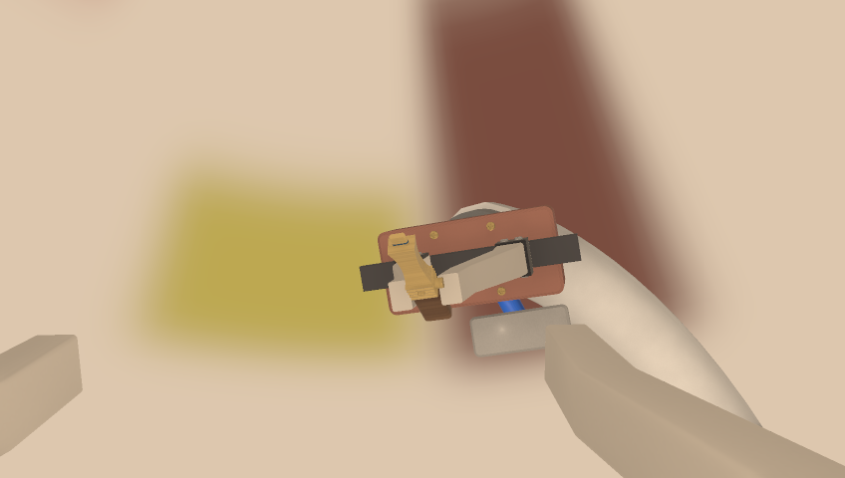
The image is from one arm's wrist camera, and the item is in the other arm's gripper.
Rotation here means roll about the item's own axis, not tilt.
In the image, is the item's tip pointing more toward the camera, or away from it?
Toward
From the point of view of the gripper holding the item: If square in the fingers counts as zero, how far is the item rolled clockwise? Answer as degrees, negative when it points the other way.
0
